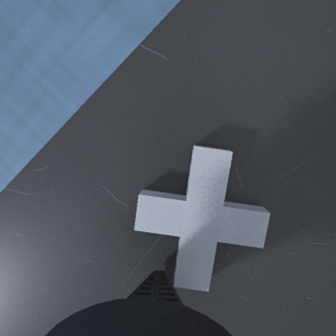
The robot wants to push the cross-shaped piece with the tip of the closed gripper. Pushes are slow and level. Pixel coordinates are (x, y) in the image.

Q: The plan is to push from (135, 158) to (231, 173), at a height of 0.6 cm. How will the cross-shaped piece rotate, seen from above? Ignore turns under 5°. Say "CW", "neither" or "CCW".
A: CW
